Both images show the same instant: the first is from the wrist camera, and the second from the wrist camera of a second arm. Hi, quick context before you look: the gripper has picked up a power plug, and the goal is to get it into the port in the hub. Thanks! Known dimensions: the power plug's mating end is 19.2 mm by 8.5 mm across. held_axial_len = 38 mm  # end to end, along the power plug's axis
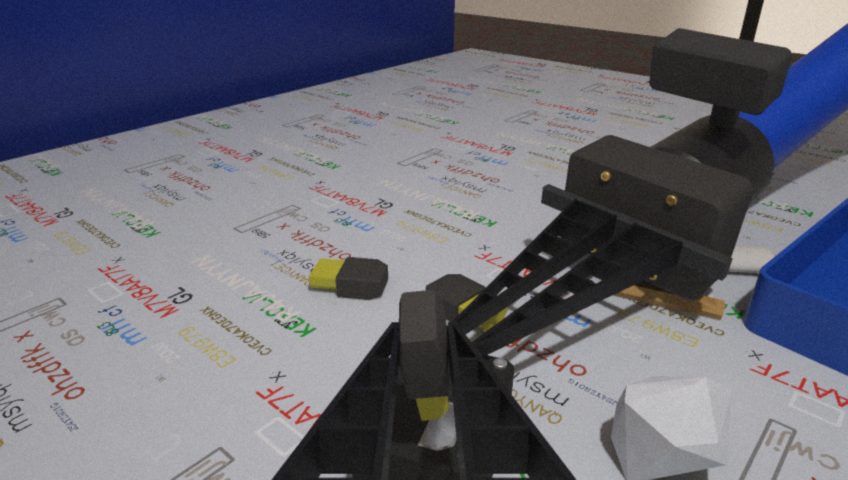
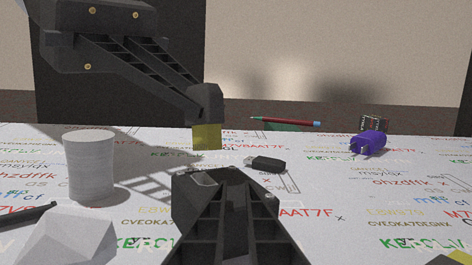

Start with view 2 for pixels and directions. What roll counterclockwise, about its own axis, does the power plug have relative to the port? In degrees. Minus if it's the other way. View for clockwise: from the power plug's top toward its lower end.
20

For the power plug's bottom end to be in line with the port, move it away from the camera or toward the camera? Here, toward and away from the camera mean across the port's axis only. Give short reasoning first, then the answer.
View 2: lower end at [205, 150], port at [202, 179]
View 1: lower end at [434, 392], port at [444, 425]
Let g be the gap along the axis, d the offset away from view 2's camera, and s the offset to the right in view 2
s ≈ 1.2 mm
In view 2 it looks 16.6 mm out along the axis: 0.93 g + 0.38 d = 16.6
In view 1 it looks 9.9 mm out along the axis: 0.7 g - 0.56 d + 0.45 s = 9.9
Solving: g = 16.3 mm, d = 3.7 mm
Final answer: toward

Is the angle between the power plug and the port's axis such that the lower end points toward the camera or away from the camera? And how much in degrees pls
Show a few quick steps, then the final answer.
If it were straight, the power plug would be seen about 73° from end-on
It's seen about 89° from end-on
Its top leans 89 - 73 = 16° away from the camera, so its lower end points toward the camera
Final answer: 16° toward

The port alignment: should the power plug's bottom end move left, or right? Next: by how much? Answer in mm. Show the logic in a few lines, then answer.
Lower end at [205, 150], port at [202, 179]
Gap along the axis ≈ 16.4 mm
Pushed straight in, it lands at [204, 176]
Its miss has a component of 2.1 px right
Scale that way ≈ 1.7 px/mm
Offset = 2.1 / 1.7 = 1.2 mm
Final answer: 1.2 mm left
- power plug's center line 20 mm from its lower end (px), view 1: [426, 354]
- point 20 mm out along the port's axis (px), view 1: [445, 378]
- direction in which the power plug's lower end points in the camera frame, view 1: [0.13, 0.71, 0.69]
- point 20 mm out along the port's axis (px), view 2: [203, 146]
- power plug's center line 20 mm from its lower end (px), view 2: [204, 116]
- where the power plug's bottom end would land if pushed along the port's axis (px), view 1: [434, 430]

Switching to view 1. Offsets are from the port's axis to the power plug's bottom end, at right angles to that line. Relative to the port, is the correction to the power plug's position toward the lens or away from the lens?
Away from the lens

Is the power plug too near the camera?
Yes
